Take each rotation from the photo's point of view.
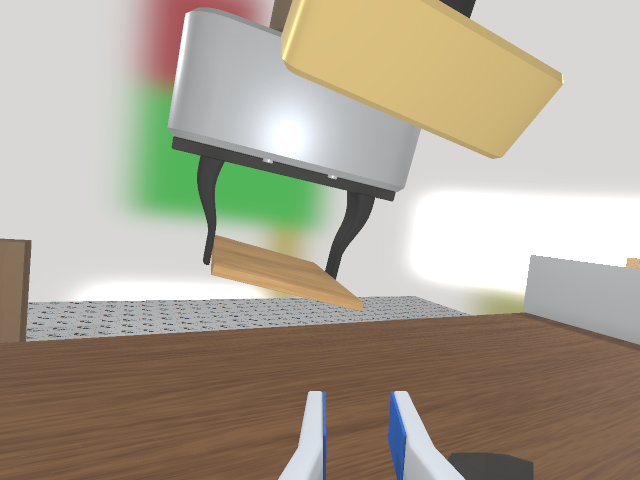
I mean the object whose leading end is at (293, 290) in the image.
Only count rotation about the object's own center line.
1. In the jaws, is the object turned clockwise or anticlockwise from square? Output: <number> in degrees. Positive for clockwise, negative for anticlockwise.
+6

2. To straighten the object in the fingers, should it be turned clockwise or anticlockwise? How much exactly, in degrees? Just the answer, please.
6° anticlockwise
